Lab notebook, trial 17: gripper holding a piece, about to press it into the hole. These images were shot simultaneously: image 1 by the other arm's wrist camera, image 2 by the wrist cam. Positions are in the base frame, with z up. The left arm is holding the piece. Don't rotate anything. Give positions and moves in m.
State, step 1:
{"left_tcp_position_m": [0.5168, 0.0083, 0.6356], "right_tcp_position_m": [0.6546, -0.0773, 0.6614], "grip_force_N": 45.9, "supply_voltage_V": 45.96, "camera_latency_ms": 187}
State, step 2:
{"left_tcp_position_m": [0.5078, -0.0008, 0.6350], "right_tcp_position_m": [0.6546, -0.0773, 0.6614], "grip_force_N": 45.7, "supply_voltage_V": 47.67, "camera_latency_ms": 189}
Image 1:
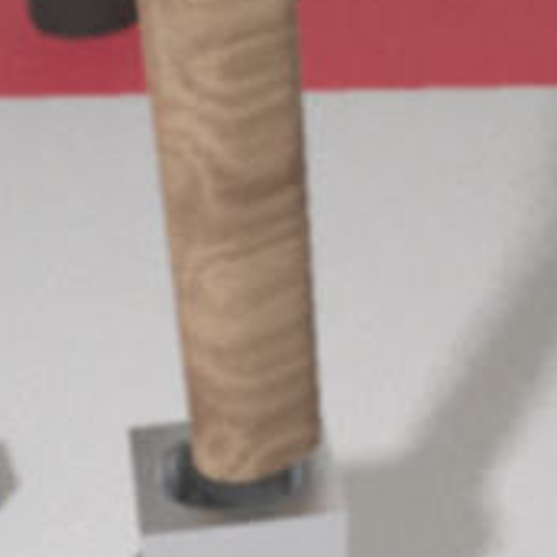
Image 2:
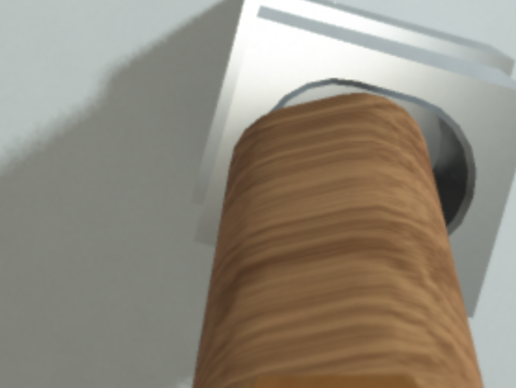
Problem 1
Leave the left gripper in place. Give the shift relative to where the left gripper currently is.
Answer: [0.0000, 0.0000, 0.0000]
